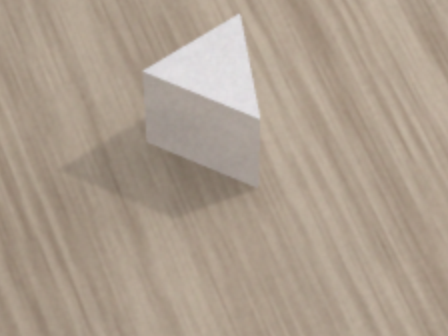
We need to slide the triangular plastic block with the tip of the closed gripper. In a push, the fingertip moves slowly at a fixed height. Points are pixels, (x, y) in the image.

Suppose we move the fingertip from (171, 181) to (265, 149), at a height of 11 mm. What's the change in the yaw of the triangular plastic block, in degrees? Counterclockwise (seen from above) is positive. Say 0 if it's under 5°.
39
